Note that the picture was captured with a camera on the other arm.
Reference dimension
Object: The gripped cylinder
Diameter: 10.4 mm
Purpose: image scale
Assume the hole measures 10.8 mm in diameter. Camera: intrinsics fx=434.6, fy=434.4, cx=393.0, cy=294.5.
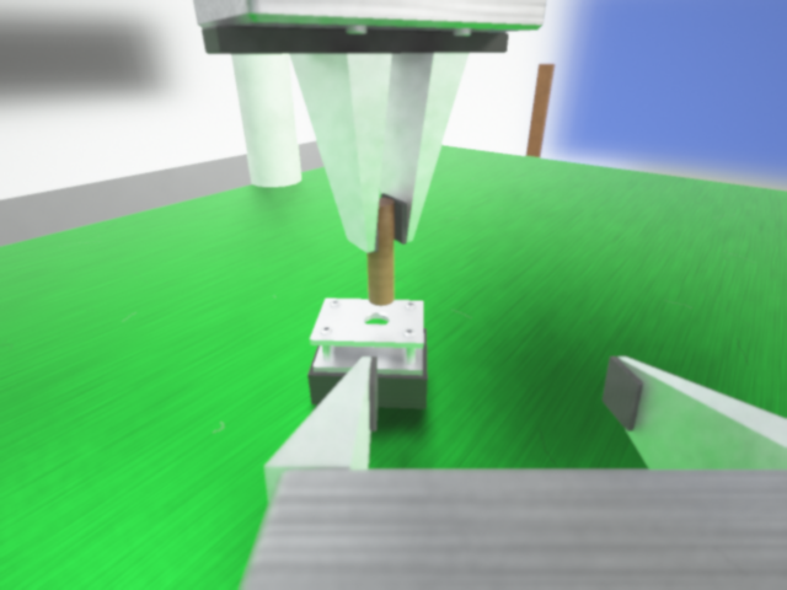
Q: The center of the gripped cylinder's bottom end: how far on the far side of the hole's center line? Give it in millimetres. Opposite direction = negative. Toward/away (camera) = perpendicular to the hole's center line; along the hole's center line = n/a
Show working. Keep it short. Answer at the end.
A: Tip at (381, 299), hole at (376, 319)
Gap along the axis ≈ 11.7 mm
Pushed straight in, it lands at (381, 324)
Its miss has a component of 5.0 px towards the camera
Scale that way ≈ 1.31 px/mm
Offset = 5.0 / 1.31 = 3.8 mm
=> -3.8
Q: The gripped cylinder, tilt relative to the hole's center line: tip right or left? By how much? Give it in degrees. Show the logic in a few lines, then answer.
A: Tip at (381, 299)
30 mm back along its center line: (379, 228)
If it were straight, that would be at (379, 228)
The difference has a component of 0.0 px left
At about 2.75 px/mm, that's 0.0 / 2.75 = 0.0 mm
Its top leans asin(0.0 / 30) = 0° that way
=> 0 degrees
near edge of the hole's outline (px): (376, 326)
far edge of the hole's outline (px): (376, 312)
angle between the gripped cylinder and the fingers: 0 degrees
